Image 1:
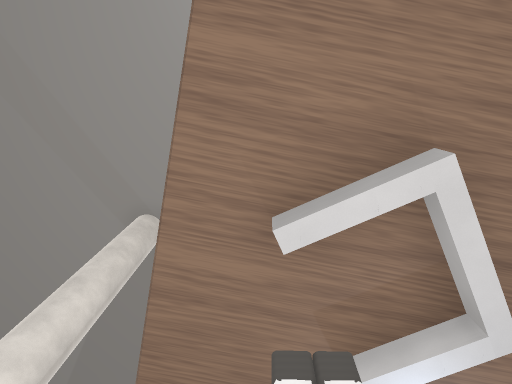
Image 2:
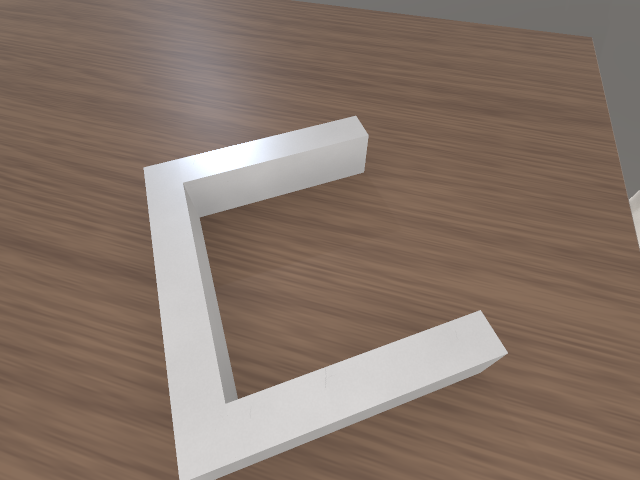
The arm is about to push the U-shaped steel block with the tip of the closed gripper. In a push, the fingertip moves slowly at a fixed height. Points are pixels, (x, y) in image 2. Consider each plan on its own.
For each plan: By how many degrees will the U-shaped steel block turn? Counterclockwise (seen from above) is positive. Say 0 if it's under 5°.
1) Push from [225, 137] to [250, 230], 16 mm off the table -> 0
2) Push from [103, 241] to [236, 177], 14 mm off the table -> -26
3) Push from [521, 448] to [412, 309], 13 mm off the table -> 12
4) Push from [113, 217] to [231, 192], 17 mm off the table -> -23
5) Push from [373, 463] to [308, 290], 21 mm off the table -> 6
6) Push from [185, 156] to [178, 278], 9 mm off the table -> 19
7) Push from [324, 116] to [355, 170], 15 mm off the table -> -14
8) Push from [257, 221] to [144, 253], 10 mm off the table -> 17
